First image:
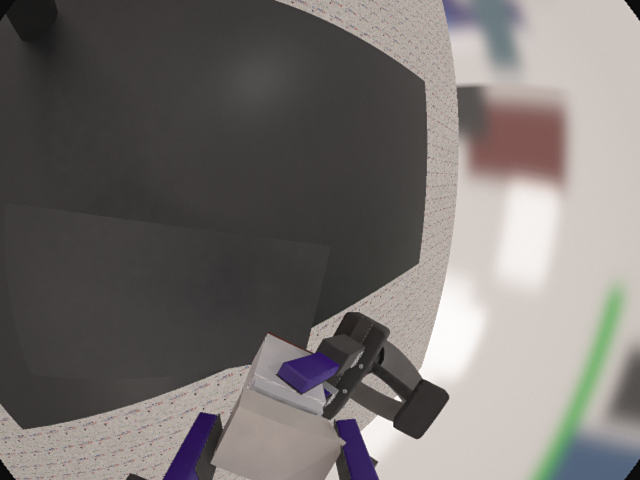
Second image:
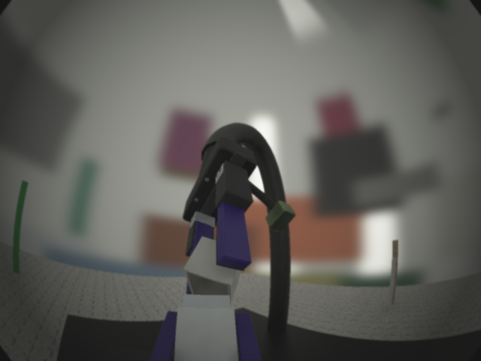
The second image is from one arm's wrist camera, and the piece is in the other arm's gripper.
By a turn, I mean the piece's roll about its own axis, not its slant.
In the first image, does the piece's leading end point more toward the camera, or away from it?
away
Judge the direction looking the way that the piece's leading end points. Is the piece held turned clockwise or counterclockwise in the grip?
clockwise
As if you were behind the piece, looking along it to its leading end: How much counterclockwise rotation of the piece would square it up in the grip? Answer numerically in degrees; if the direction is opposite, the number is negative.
25
